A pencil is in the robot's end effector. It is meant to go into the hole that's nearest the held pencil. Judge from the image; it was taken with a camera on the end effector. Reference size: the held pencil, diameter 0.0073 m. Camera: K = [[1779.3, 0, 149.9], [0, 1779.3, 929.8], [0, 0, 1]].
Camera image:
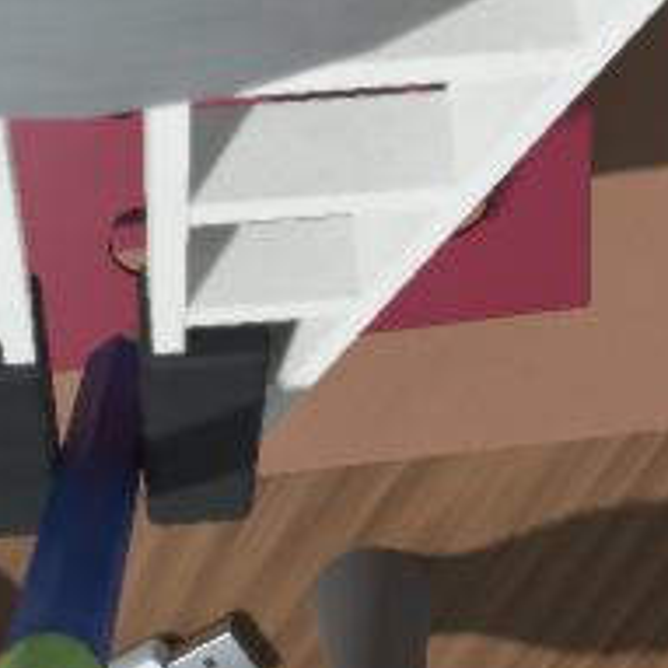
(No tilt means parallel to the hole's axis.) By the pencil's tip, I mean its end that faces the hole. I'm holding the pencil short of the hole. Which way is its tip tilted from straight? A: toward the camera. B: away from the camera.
B
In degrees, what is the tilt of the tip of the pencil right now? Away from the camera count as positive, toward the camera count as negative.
+5.8°
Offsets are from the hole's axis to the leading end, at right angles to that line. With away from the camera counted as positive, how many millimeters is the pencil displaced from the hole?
0.7 mm
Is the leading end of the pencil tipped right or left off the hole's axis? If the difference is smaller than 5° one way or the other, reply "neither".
neither
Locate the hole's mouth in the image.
[142, 243]
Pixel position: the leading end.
[131, 329]
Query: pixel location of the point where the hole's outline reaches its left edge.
[108, 237]
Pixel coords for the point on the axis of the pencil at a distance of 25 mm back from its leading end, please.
[113, 412]
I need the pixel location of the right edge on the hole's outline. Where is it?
[176, 248]
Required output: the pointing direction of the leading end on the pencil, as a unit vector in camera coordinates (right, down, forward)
[0.06, -0.58, 0.81]
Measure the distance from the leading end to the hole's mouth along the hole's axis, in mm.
22.3
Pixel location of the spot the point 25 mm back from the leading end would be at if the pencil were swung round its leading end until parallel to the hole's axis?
[116, 439]
